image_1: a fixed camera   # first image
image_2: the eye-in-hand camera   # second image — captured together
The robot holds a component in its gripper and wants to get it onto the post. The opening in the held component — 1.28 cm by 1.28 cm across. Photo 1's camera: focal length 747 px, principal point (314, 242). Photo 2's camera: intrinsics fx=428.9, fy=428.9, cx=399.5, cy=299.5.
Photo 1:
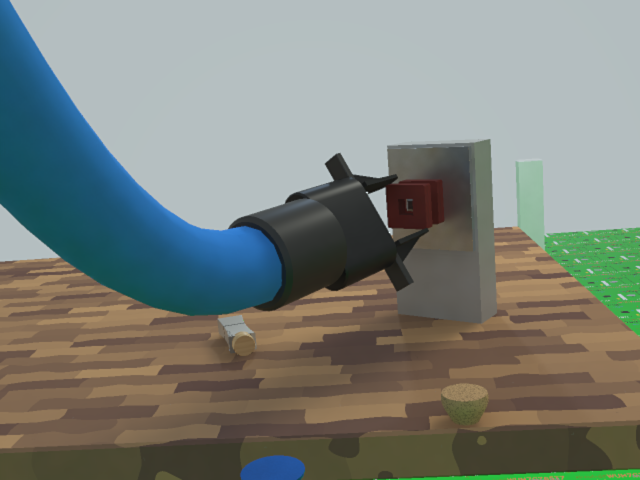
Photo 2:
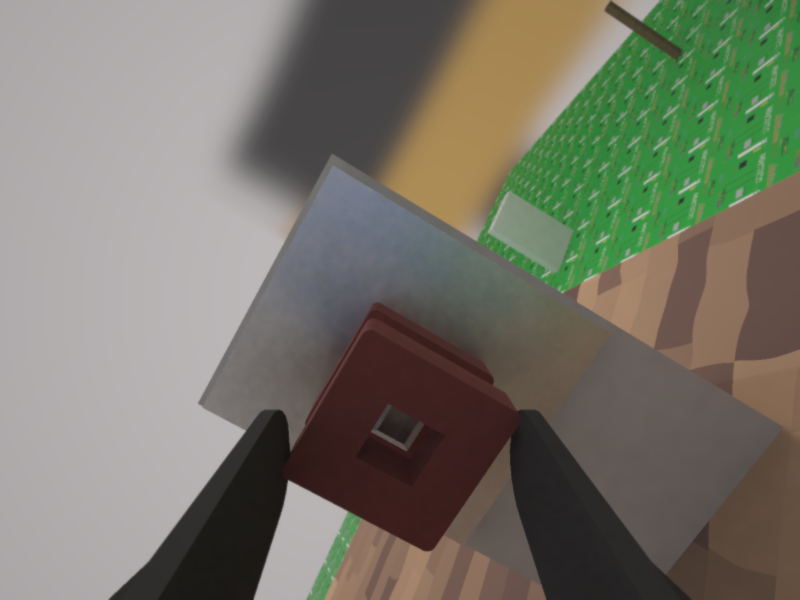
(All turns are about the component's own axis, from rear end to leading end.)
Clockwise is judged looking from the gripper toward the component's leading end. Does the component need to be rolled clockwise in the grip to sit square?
no
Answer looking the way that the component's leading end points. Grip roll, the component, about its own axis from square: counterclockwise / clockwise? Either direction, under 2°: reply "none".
clockwise
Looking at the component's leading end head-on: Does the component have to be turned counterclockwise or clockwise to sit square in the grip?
clockwise
